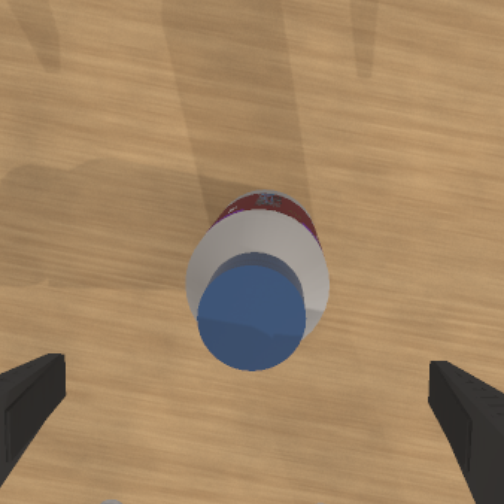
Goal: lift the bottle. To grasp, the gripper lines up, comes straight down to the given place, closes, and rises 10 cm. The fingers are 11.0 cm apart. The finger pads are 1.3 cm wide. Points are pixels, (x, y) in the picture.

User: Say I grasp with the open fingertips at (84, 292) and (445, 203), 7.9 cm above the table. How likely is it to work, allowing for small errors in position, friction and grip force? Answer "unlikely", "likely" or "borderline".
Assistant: borderline
